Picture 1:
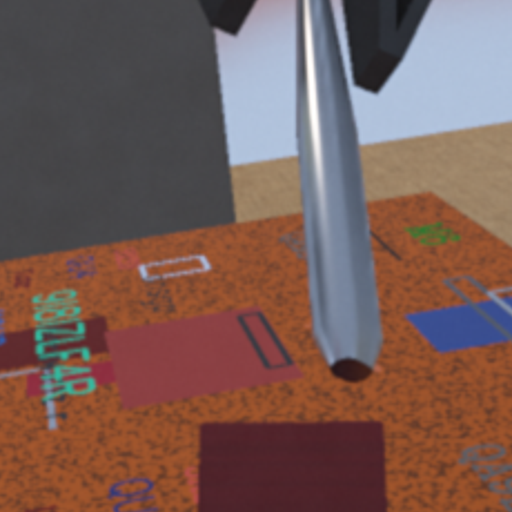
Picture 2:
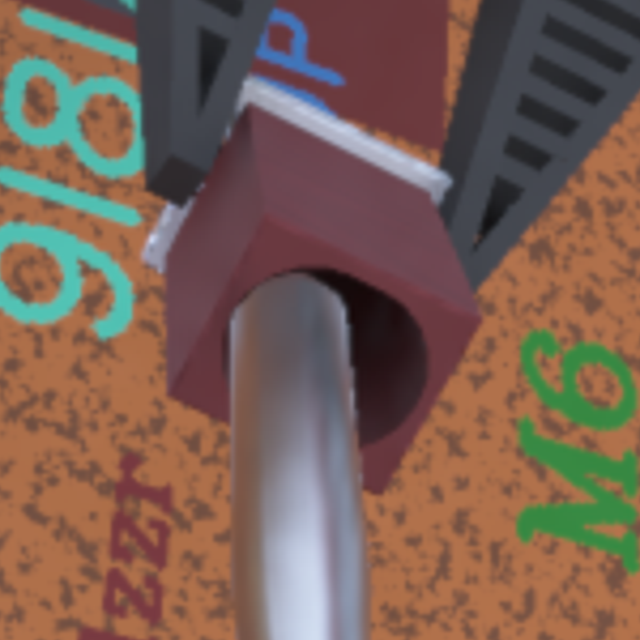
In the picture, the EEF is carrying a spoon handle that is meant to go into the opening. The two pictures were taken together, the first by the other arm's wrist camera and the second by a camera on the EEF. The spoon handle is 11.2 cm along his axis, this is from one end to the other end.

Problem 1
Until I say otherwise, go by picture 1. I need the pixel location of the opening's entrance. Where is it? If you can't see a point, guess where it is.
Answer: [291, 452]
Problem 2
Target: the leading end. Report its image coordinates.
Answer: [351, 370]
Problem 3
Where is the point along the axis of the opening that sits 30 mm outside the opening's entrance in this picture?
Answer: [290, 214]
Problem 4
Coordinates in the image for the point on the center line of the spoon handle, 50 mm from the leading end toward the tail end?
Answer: [319, 53]
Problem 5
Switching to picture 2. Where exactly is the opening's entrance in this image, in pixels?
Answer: [324, 359]
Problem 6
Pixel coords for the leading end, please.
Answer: [286, 297]
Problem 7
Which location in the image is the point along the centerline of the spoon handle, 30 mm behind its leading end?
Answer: [298, 534]
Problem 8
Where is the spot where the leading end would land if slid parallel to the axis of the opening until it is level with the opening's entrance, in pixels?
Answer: [281, 267]
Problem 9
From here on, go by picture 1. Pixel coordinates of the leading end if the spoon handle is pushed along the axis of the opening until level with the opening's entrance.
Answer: [352, 432]
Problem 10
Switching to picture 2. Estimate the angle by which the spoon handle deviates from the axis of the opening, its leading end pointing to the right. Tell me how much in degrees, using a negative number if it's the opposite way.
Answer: 3
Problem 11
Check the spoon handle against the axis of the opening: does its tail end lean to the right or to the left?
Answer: Left
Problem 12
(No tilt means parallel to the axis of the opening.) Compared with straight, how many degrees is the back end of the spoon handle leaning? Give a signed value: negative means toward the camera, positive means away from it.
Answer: +9°
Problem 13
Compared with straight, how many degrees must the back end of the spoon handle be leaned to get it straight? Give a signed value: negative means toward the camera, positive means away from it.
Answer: -9°
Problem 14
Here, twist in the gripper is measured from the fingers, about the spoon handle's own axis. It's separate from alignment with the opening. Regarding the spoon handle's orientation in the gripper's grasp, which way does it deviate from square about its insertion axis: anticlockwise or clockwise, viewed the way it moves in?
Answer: Anticlockwise
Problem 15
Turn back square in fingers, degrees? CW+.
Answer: +15°
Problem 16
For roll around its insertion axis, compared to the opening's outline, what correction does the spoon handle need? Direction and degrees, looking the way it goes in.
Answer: Clockwise 44°
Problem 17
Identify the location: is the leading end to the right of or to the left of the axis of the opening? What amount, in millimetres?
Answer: Left, 1.8 mm
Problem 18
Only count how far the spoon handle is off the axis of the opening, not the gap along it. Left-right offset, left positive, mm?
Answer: 1.8 mm
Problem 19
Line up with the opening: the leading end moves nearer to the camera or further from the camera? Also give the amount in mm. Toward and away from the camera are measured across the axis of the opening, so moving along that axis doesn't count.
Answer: Further, 7.7 mm
